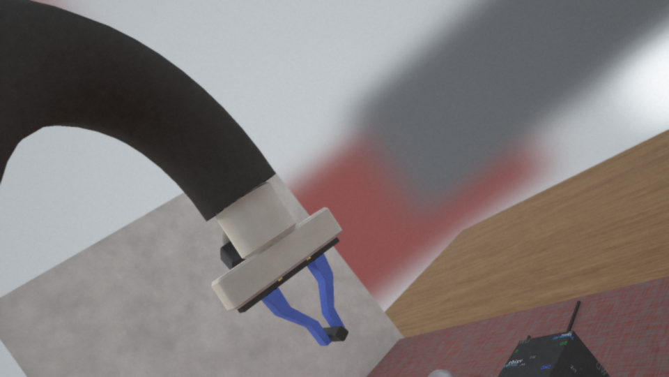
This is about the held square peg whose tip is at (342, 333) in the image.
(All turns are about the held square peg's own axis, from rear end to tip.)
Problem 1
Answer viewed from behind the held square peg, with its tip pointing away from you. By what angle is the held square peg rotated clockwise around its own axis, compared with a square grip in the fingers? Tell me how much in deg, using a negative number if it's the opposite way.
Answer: 22
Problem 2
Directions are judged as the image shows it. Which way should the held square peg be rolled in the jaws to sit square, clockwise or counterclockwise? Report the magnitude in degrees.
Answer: 22° clockwise
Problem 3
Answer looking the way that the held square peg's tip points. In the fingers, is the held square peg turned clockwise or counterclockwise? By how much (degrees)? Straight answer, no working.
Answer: 22° clockwise
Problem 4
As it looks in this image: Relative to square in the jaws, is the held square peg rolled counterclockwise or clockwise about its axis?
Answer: Counterclockwise
